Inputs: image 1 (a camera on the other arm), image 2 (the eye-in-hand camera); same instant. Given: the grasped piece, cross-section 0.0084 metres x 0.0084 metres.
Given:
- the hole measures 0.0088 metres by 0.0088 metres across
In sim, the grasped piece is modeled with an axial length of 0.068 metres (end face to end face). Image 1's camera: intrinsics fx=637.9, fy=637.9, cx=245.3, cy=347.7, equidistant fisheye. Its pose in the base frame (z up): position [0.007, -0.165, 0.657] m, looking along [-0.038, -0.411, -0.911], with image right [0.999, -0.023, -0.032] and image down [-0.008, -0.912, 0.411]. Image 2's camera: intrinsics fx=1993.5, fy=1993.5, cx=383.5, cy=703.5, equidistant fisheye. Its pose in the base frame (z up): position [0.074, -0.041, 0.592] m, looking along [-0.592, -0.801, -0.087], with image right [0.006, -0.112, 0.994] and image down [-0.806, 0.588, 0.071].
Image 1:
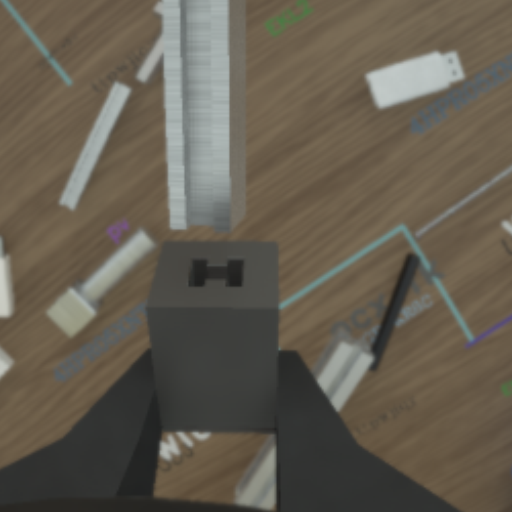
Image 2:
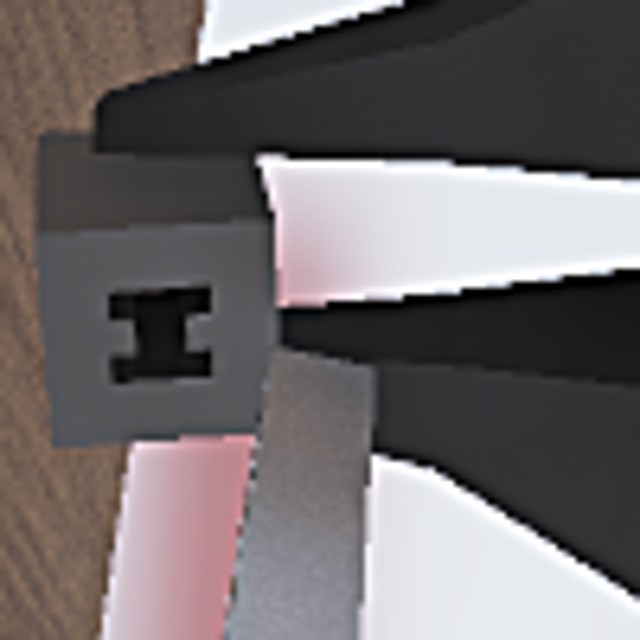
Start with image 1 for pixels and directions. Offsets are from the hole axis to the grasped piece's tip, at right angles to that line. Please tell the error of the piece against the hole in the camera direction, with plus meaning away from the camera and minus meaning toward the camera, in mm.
-11.8 mm
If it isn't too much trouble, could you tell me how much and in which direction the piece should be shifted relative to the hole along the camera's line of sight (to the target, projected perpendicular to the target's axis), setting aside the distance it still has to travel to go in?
11.8 mm away from the camera
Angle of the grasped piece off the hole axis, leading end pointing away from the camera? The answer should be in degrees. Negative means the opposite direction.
-10
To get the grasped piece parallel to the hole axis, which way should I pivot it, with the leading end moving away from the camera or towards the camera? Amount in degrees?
Away, 10 degrees
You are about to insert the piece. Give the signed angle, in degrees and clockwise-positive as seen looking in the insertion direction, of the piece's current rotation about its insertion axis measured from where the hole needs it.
+12°
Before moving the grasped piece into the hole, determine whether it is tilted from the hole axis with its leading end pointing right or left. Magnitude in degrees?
Left, 1 degree
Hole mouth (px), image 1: (216, 271)
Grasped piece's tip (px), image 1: (209, 221)
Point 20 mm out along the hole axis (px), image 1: (212, 160)
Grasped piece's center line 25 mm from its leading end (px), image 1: (205, 39)
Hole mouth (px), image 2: (160, 336)
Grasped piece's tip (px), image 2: (314, 402)
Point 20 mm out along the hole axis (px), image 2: (172, 439)
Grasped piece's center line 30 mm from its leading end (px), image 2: (293, 595)
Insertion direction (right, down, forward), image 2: [-0.15, -0.57, 0.81]
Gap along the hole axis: 15.8 mm
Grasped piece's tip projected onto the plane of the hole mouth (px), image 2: (293, 324)
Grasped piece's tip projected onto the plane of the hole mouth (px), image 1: (213, 312)
